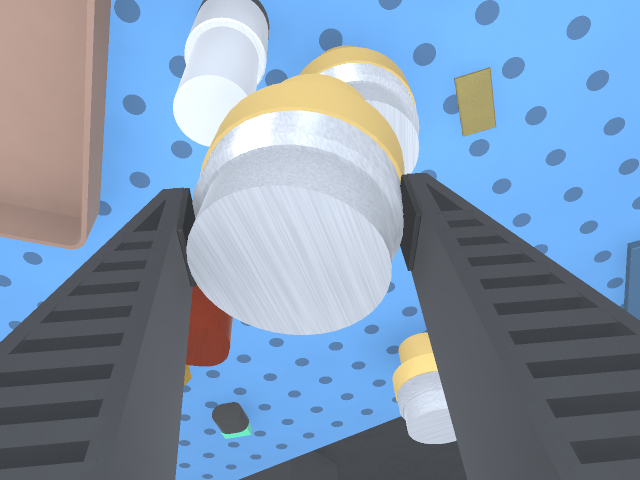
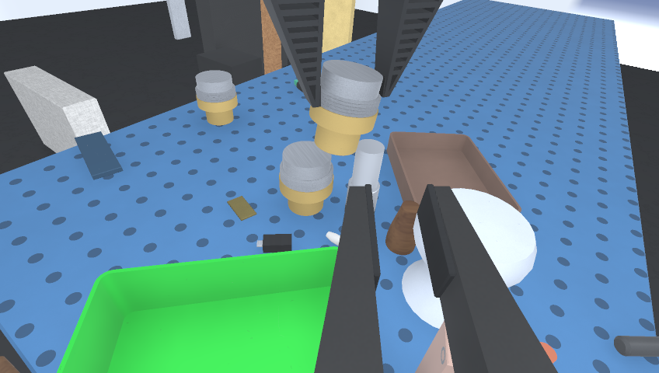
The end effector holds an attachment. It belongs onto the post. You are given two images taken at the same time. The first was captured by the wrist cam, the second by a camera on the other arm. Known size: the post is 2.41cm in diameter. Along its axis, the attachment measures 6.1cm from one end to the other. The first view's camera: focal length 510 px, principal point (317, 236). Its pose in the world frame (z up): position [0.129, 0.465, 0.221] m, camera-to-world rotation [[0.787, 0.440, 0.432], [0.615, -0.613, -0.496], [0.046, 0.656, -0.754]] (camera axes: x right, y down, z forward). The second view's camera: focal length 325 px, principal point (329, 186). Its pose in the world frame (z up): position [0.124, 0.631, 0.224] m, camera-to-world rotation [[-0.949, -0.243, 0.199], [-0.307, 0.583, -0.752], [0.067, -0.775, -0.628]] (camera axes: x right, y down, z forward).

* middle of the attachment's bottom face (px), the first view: (315, 129)
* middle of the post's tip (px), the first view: (213, 113)
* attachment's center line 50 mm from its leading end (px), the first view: (294, 236)
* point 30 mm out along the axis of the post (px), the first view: (201, 167)
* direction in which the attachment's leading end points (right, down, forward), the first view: [0.09, -0.65, 0.75]
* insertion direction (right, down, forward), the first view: [-0.05, -0.66, 0.75]
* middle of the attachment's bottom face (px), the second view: (335, 144)
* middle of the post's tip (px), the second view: (370, 146)
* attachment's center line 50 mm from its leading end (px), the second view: (349, 85)
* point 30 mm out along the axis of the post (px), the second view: (376, 114)
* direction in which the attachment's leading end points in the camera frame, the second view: [-0.20, 0.79, 0.58]
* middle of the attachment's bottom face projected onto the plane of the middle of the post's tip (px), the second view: (335, 148)
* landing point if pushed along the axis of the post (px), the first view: (315, 123)

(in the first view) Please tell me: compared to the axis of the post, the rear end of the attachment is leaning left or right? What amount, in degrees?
left, 8.0°

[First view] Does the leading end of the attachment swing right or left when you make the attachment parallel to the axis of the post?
left

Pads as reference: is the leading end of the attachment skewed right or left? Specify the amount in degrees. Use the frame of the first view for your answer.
right, 10.5°

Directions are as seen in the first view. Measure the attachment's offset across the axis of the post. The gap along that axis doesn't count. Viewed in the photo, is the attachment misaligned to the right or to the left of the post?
Right
